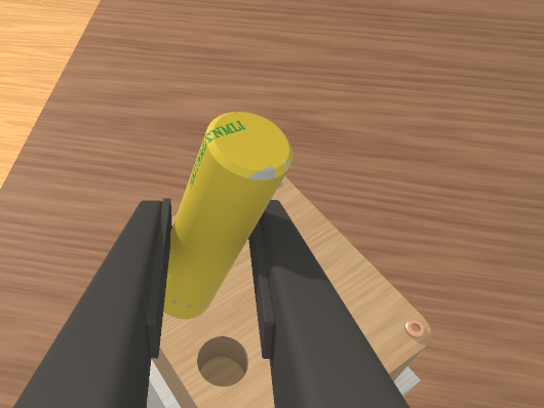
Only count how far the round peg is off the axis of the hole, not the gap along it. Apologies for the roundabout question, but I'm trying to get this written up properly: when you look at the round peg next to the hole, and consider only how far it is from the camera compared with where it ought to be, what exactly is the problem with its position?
It's too far from the camera
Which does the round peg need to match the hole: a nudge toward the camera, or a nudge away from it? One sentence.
It needs a nudge toward the camera.
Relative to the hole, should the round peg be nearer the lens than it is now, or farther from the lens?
Nearer
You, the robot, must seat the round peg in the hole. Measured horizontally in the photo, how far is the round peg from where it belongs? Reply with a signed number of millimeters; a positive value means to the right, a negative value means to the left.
-11 mm
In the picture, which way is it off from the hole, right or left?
left
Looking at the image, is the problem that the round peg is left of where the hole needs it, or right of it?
It's left of it.
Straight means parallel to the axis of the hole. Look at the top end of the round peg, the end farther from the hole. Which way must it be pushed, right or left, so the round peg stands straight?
Left
